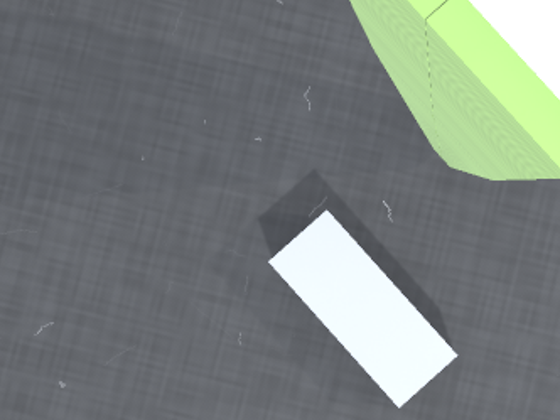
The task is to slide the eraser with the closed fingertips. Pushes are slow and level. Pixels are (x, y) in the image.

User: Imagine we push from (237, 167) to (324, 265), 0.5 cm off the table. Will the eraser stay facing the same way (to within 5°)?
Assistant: Yes
